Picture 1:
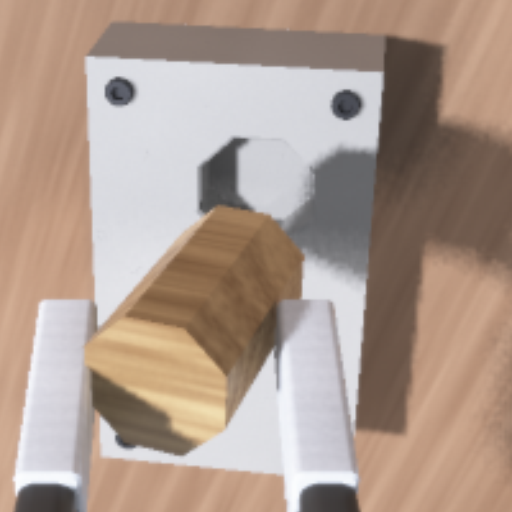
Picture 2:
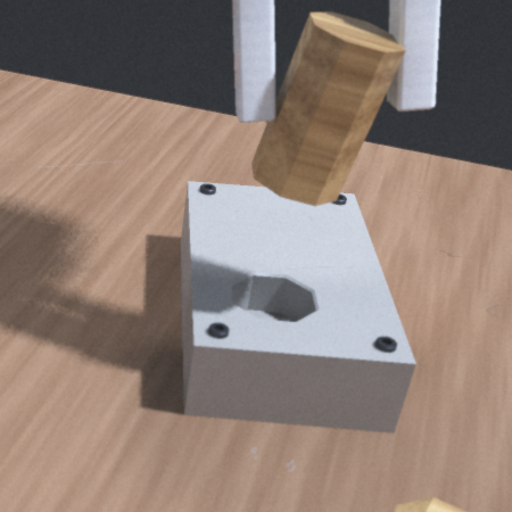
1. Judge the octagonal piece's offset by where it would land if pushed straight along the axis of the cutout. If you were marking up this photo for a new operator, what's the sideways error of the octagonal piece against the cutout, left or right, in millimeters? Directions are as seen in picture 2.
Left, 0.6 mm
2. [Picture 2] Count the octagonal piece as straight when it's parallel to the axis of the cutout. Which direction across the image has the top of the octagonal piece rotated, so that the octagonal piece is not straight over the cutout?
Right
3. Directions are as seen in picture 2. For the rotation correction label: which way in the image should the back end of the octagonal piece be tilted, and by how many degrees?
Left, 11°
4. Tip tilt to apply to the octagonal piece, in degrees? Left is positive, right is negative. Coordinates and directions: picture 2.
-11°
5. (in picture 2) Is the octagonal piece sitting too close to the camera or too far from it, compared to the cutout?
Too close
